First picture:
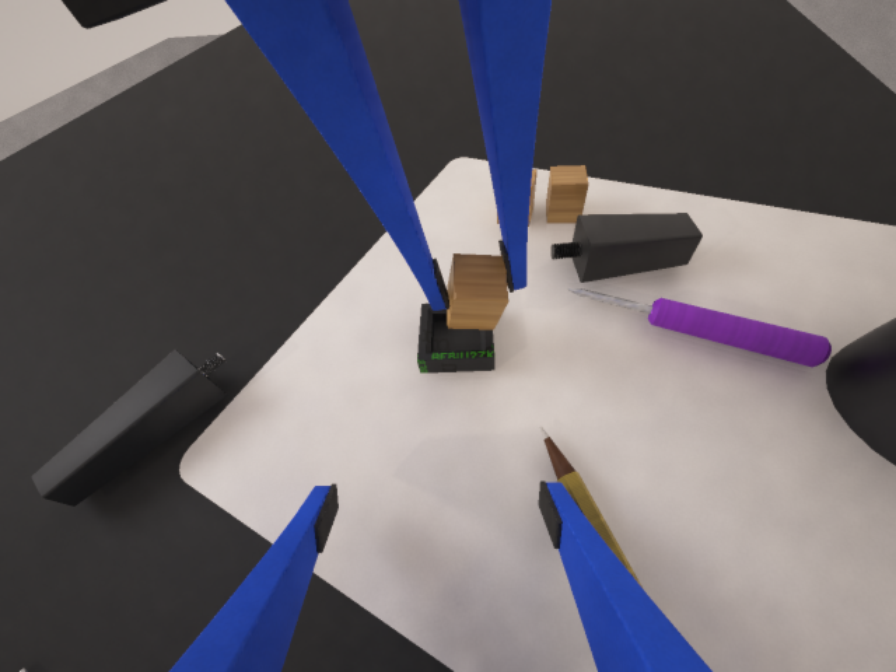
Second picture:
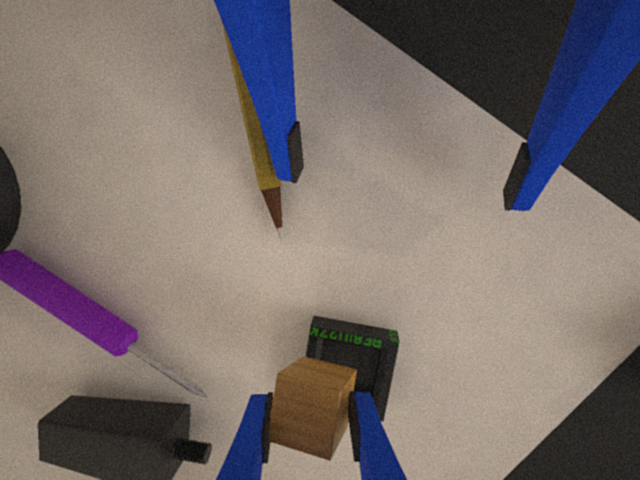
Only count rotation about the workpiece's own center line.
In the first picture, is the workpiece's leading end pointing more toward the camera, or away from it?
away
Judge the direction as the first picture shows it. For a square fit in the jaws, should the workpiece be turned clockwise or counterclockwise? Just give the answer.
counterclockwise
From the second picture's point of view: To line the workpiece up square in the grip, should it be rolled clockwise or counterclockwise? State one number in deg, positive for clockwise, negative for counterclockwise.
-10
